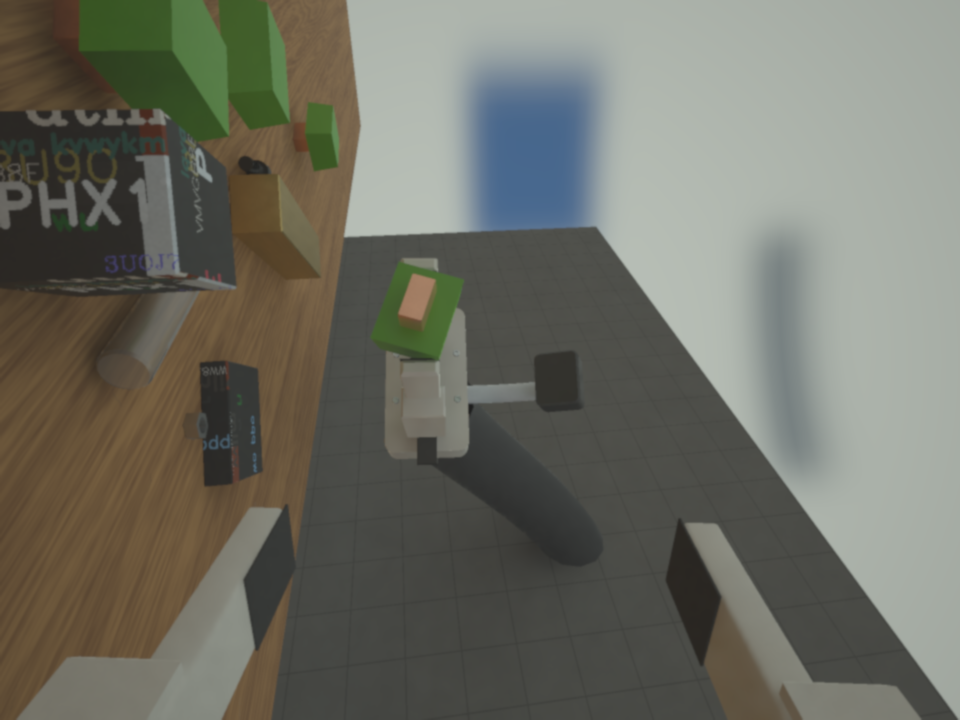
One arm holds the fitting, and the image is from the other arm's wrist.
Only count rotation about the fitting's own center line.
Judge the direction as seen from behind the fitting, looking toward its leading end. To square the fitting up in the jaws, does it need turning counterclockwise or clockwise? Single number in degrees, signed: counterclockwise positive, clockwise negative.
-17.8

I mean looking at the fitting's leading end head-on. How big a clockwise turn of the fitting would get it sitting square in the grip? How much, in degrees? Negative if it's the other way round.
-17.8
